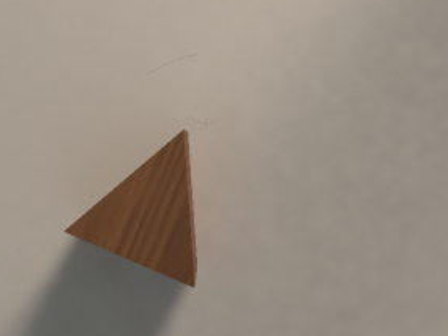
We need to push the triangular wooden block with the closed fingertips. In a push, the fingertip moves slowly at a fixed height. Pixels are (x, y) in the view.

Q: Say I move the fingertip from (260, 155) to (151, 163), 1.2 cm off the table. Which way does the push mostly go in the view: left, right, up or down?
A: left

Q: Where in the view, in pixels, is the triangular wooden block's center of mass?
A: (152, 210)

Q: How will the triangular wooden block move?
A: It slides, and turns counterclockwise by about 45° (seen from above).
